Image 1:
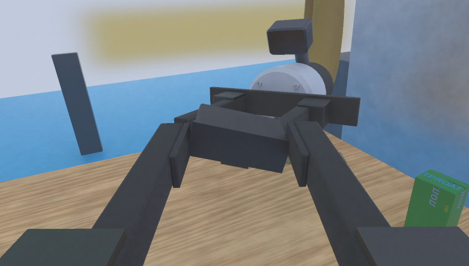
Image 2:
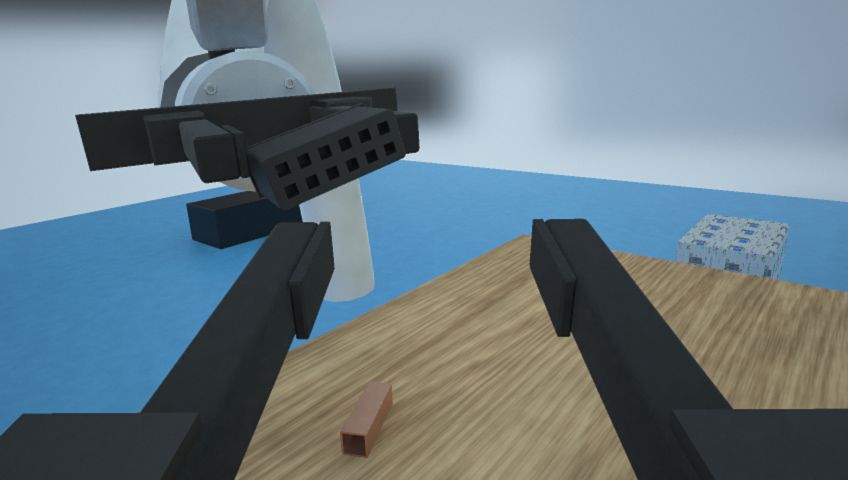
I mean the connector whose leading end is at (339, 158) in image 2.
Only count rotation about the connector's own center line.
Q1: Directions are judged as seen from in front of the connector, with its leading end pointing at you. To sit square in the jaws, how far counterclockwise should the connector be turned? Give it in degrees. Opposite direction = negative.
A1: -14
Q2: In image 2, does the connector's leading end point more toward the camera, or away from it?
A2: toward
